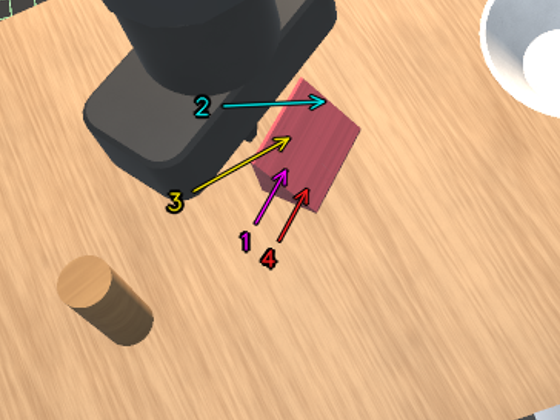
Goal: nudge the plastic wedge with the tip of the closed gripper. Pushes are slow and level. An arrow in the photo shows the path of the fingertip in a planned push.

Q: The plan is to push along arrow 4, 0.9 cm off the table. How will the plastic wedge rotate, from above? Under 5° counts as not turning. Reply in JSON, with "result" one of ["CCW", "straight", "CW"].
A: {"result": "CCW"}
